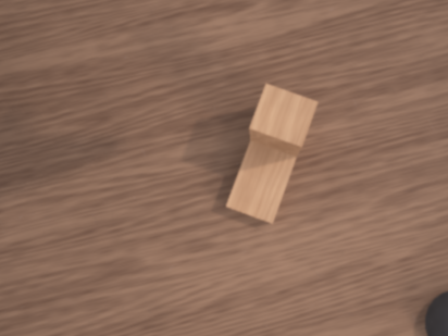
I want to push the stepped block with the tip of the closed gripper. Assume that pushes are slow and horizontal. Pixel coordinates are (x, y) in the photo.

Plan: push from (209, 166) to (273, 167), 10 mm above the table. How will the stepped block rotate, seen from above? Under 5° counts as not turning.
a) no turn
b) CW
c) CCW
c
